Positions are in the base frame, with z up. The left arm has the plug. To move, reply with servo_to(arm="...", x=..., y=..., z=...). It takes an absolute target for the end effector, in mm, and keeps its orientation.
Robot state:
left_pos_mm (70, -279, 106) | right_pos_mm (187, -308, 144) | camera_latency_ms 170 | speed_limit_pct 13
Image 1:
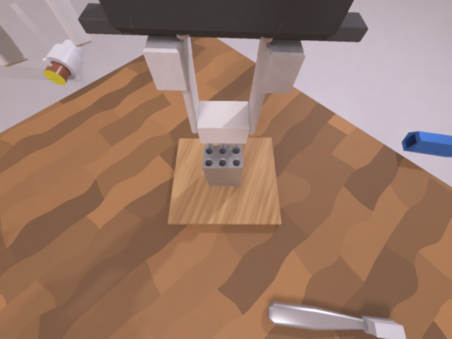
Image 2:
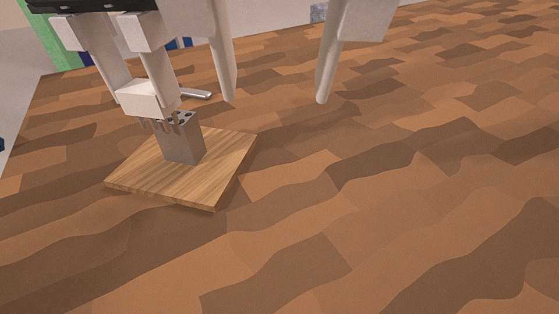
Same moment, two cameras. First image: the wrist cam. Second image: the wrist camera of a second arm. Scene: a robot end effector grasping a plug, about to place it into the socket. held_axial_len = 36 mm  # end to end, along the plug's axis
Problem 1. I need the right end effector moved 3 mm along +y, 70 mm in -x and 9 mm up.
servo_to(arm="right", x=117, y=-305, z=153)
